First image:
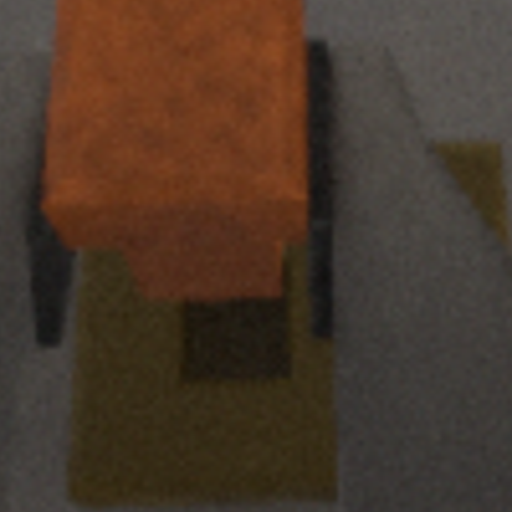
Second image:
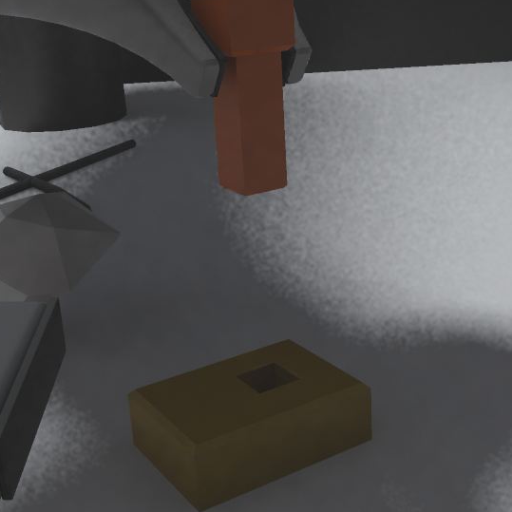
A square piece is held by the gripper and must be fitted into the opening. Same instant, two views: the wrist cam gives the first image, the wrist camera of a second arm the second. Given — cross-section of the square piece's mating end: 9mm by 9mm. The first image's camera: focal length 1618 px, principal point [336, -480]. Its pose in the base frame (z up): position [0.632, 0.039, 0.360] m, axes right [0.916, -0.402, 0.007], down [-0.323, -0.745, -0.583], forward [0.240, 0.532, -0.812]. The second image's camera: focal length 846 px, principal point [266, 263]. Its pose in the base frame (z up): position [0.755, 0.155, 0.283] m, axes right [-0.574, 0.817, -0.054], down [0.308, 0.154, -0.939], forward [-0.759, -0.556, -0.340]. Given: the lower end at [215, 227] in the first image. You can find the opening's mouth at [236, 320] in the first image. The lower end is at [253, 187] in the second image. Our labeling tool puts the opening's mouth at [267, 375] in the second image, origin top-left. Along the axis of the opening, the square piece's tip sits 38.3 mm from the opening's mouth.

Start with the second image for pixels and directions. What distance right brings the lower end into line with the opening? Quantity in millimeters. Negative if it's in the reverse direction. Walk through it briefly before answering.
Lower end at [253, 187], opening at [267, 375]
Gap along the axis ≈ 38.3 mm
Pushed straight in, it lands at [264, 375]
Its miss has a component of 2.8 px left
Scale that way ≈ 5.05 px/mm
Offset = 2.8 / 5.05 = 0.6 mm
So: 0.6

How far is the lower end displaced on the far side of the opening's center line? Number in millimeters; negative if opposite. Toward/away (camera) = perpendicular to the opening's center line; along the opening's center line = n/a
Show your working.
Lower end at [253, 187], opening at [267, 375]
Gap along the axis ≈ 38.3 mm
Pushed straight in, it lands at [264, 375]
Its miss has a component of 0.9 px farther from the camera
Scale that way ≈ 2.35 px/mm
Offset = 0.9 / 2.35 = 0.4 mm
So: 0.4

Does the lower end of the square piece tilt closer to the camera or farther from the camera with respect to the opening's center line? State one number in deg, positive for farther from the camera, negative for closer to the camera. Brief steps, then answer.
If it were straight, the square piece would be seen about 75° from end-on
It's seen about 75° from end-on
Its upper end leans 75 - 75 = 0°
So: 0
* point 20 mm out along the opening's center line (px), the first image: [224, 272]
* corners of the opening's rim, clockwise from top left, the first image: [183, 263], [289, 260], [290, 378], [180, 382]
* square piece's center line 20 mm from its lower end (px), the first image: [196, 147]
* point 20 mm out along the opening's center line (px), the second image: [261, 281]
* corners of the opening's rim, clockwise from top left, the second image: [235, 374], [274, 360], [300, 377], [260, 392]
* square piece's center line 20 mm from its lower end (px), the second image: [246, 77]
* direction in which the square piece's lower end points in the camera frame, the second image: [0.05, 0.94, 0.34]
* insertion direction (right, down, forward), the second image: [0.05, 0.94, 0.34]
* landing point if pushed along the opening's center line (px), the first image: [239, 327]
